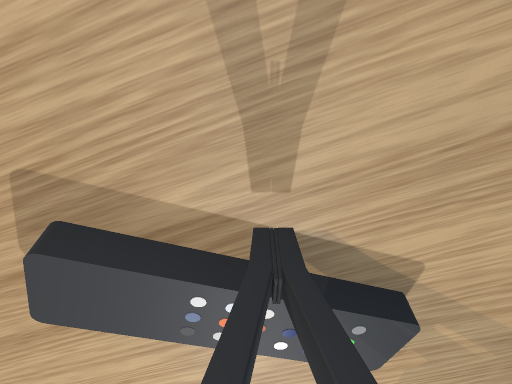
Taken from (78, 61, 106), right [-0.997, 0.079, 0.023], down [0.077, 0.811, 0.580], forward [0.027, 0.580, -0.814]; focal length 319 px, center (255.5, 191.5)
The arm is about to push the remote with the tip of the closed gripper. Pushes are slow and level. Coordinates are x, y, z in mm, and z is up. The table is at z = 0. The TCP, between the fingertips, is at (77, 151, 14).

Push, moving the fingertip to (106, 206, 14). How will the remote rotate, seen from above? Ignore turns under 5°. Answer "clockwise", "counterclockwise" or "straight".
counterclockwise
